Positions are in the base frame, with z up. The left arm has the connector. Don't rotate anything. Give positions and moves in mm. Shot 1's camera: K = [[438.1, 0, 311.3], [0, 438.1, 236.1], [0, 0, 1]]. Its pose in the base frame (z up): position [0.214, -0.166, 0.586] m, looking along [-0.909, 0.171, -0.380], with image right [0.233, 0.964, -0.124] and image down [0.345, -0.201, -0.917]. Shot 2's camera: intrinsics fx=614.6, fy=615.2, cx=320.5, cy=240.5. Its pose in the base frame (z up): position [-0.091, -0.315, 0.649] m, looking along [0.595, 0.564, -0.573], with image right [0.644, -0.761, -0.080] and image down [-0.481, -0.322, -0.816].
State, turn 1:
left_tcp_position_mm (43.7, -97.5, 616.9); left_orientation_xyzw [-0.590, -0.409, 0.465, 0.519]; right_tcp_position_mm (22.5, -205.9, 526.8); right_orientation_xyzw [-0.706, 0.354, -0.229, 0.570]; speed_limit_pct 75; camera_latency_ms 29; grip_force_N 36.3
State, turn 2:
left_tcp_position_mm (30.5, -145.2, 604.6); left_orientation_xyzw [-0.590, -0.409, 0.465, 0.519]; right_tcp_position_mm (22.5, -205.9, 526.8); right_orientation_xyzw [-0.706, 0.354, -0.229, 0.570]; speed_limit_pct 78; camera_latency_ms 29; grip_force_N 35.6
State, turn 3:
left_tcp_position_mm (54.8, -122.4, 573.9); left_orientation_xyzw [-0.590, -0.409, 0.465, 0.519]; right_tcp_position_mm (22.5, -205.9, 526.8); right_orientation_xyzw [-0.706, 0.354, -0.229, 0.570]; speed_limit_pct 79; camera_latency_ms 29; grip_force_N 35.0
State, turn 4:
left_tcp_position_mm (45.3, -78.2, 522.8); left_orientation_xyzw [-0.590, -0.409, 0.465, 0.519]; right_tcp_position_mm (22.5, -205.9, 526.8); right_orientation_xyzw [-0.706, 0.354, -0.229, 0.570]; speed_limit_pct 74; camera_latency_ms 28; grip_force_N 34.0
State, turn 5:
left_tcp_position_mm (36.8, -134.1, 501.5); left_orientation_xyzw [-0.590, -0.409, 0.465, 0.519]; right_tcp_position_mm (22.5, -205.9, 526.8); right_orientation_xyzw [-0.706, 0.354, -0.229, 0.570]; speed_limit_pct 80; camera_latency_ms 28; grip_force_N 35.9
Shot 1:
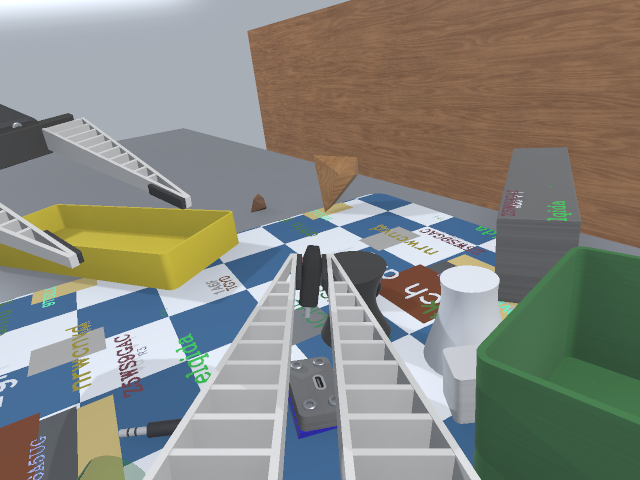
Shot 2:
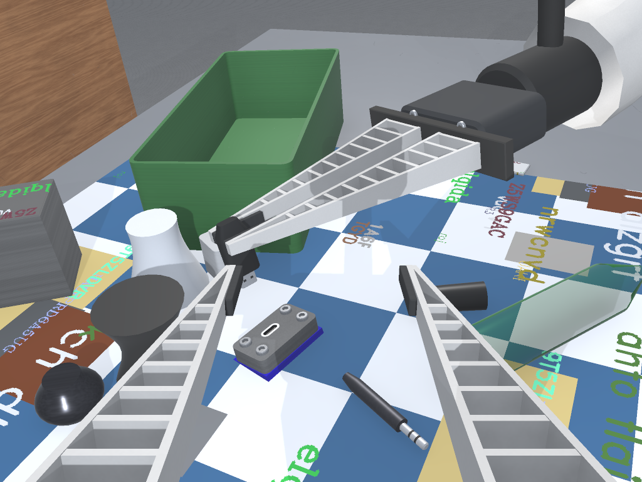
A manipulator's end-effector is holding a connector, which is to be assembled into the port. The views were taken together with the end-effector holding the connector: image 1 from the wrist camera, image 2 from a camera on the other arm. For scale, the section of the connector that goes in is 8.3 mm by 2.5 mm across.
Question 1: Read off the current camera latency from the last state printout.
28 ms
